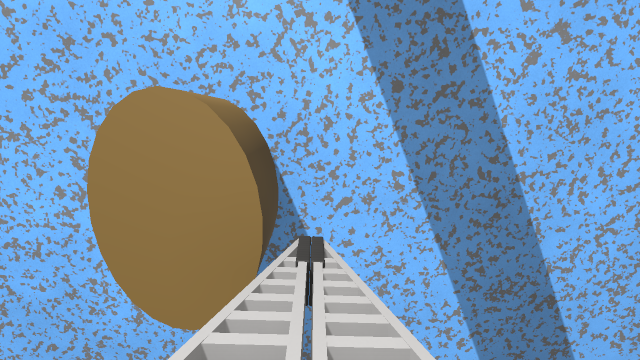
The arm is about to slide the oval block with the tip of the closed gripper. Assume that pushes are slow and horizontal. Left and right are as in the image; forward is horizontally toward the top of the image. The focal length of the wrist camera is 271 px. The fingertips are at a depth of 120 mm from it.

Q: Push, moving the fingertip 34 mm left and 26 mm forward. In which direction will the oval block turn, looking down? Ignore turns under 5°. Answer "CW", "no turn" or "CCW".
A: CCW

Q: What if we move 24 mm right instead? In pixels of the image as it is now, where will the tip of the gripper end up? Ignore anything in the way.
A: (365, 254)

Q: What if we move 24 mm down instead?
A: (311, 232)

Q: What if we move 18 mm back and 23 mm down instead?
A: (311, 263)

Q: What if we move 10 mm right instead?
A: (332, 255)

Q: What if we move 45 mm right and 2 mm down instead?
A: (410, 252)
